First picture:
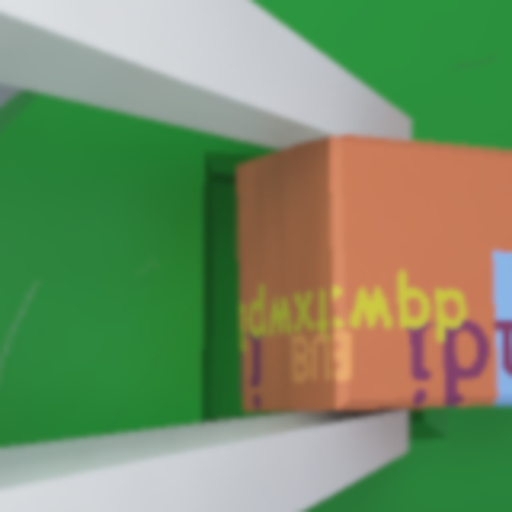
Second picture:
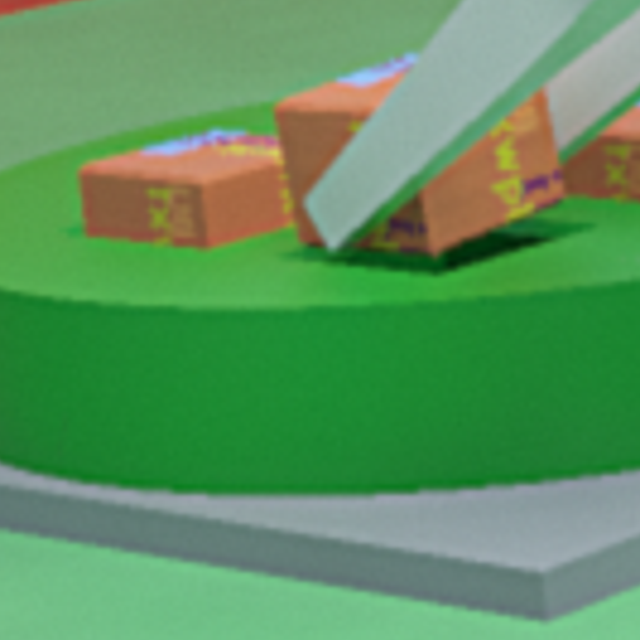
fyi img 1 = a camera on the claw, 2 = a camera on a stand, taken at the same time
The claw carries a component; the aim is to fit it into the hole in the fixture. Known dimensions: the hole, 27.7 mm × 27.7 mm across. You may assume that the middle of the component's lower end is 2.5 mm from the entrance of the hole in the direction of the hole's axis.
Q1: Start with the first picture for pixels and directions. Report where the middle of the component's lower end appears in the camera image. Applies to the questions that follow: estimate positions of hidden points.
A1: [340, 291]

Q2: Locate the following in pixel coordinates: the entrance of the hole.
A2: [332, 302]

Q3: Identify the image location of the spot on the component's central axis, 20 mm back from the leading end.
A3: [448, 273]

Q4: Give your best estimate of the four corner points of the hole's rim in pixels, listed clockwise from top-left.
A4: [221, 171], [436, 186], [433, 422], [218, 430]

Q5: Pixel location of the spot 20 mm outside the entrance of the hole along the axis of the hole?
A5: [433, 302]

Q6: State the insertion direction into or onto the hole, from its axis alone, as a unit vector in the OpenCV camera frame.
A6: [-0.51, -0.01, 0.86]

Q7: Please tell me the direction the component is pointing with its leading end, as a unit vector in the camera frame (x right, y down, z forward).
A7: [-0.53, 0.07, 0.84]

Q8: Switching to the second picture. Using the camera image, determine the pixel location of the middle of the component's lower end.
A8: [433, 225]

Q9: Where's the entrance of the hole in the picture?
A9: [439, 241]

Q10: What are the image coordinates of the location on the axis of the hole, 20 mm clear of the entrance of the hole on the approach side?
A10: [423, 96]

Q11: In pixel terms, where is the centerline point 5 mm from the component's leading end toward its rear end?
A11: [426, 190]

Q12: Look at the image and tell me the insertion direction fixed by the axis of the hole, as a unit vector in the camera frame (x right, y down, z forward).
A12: [0.06, 0.97, 0.22]

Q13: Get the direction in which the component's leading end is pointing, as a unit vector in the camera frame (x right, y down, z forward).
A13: [0.13, 0.96, 0.26]

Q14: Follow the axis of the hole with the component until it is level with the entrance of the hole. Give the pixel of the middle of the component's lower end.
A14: [435, 243]

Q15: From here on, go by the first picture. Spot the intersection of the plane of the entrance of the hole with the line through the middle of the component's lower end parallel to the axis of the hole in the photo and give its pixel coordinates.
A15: [329, 291]

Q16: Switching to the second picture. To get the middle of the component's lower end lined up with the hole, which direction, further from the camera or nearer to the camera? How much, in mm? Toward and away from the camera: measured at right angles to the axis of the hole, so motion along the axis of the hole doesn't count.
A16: further, 1 mm

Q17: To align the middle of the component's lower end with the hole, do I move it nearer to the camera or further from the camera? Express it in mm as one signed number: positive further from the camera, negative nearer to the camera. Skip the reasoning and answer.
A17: 1

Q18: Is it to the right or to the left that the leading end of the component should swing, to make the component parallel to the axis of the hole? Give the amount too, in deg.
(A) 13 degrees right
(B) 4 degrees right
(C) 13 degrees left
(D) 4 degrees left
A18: D

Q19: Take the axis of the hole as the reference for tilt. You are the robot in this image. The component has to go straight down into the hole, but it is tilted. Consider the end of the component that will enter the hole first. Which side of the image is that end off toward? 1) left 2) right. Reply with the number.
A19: 2

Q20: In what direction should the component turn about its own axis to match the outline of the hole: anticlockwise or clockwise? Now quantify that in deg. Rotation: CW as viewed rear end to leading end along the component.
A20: 0 degrees

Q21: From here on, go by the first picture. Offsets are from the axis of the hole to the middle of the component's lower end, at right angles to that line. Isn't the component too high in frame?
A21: Yes
